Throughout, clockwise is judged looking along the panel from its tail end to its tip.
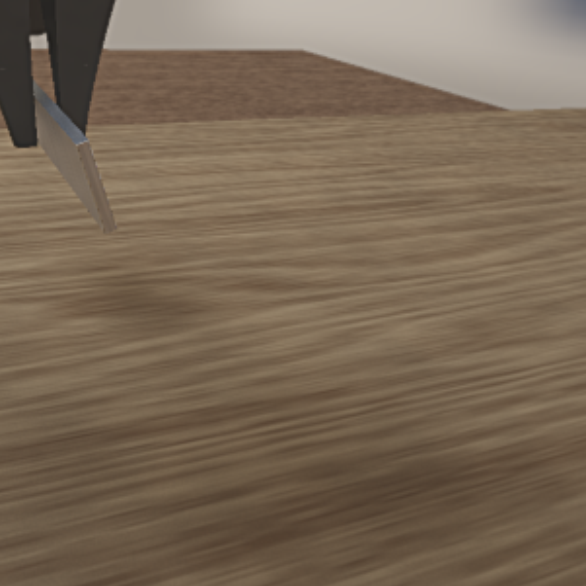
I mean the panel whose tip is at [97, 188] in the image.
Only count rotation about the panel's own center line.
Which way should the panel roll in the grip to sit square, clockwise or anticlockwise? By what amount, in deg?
18° anticlockwise
